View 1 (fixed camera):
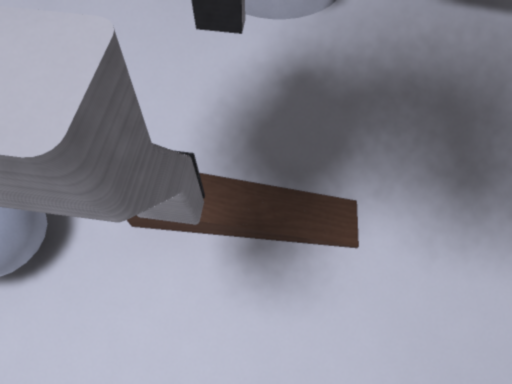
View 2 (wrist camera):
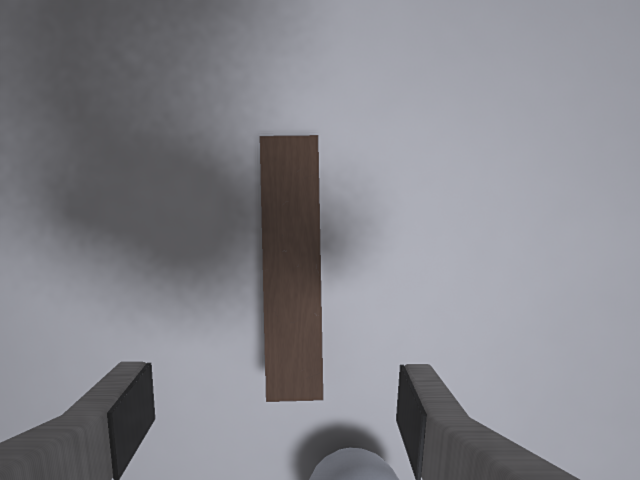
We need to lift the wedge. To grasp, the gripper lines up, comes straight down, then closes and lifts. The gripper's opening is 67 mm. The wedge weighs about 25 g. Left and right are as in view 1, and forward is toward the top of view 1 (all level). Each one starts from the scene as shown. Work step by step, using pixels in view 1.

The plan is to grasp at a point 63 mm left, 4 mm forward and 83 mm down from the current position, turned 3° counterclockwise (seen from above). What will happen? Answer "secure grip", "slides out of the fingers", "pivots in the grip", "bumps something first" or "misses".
Open fingertips: [84, 260] and [120, 149]
Their height above the table: 2 mm
Way in: clear.
Between the pads: nothing. They close 9 mm to the side of it.
Answer: misses

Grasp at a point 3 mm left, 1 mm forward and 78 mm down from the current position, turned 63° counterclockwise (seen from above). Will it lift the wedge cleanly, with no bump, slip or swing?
Open fingertips: [166, 171] and [267, 237]
Their height above the table: 8 mm
Way in: a finger hits the wedge at [140, 162].
Answer: No.
